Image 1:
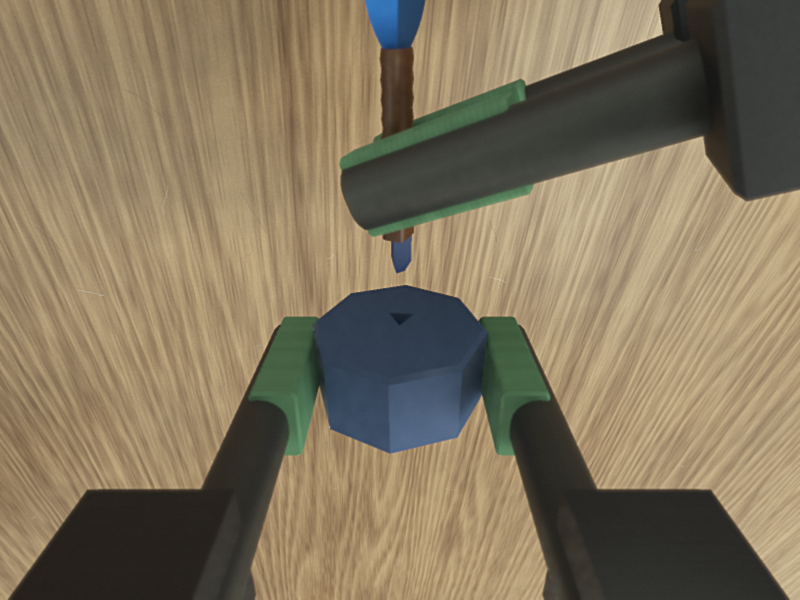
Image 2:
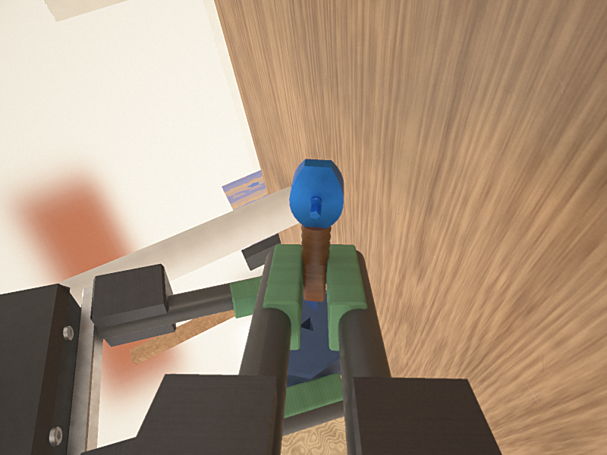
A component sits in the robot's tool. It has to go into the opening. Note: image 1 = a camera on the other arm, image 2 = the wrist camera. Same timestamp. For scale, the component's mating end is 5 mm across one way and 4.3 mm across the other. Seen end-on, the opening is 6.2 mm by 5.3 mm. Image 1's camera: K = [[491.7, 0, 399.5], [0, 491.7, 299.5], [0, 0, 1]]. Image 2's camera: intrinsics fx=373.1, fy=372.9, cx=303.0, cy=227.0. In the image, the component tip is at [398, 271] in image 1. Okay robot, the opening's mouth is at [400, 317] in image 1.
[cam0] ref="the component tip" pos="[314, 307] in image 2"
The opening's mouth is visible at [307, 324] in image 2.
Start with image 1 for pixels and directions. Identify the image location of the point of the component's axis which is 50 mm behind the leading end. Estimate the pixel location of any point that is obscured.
[396, 15]

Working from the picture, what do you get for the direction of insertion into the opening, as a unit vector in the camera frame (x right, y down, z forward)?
[0.01, 0.86, 0.50]

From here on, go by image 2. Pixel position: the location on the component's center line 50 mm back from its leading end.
[316, 210]

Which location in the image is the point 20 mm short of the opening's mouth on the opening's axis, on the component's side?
[307, 296]

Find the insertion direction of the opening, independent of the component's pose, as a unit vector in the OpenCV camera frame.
[0.01, 0.68, 0.74]

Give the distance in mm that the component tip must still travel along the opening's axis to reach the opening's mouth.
11 mm

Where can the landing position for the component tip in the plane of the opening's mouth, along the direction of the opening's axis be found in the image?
[313, 322]

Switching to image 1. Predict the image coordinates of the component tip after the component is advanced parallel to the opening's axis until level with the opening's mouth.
[399, 311]

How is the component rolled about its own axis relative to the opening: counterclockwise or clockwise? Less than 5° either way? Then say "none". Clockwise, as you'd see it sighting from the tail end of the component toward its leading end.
Clockwise

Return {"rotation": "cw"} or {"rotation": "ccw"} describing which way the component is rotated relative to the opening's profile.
{"rotation": "cw"}

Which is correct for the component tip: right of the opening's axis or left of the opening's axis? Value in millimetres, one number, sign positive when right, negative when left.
0

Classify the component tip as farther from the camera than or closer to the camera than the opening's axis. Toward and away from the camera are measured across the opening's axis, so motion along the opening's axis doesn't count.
Farther

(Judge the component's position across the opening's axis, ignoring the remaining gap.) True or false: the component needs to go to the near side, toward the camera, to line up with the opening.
True

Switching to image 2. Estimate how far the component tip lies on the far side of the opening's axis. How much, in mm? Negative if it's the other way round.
1

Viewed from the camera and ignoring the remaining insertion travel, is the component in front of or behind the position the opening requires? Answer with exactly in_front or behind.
behind

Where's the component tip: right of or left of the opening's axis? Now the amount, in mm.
Right, 2 mm

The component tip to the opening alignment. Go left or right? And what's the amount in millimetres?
Left, 2 mm
